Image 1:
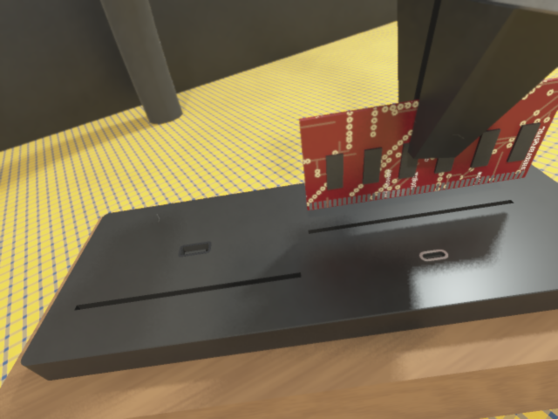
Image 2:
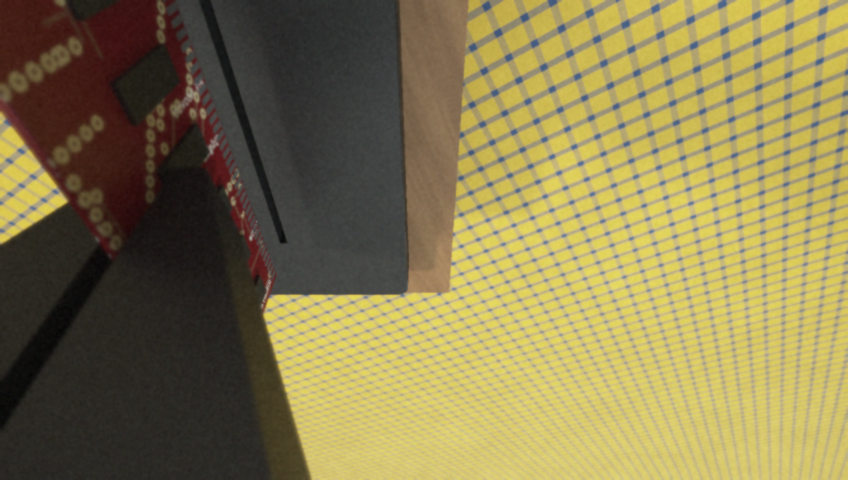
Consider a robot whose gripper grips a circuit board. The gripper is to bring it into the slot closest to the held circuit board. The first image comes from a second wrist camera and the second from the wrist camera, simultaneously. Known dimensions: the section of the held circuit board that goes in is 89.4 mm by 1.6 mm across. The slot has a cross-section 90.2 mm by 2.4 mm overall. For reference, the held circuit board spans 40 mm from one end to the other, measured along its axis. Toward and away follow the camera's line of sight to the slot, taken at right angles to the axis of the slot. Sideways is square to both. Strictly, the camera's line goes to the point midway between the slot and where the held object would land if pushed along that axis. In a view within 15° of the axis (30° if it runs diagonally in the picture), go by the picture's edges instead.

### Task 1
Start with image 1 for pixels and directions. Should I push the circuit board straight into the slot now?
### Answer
Yes. It's lined up and straight, so slide it straight in.

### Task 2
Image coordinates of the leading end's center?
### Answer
[414, 193]

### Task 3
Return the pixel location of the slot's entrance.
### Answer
[409, 216]

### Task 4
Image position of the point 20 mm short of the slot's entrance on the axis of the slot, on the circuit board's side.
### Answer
[417, 179]

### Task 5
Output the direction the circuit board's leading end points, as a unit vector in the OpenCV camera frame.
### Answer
[0.13, 0.76, 0.64]

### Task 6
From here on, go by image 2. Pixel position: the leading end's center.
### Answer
[221, 135]

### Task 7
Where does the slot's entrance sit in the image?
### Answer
[239, 106]

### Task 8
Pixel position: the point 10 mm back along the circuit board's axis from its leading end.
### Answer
[204, 162]

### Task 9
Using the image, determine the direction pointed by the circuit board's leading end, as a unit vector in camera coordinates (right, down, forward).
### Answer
[0.00, -0.70, 0.72]

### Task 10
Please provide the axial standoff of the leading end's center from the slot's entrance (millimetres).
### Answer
12.8

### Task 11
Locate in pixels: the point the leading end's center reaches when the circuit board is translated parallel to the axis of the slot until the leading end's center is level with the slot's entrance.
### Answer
[240, 107]

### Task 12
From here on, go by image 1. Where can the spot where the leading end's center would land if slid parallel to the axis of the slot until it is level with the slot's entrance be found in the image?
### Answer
[409, 216]
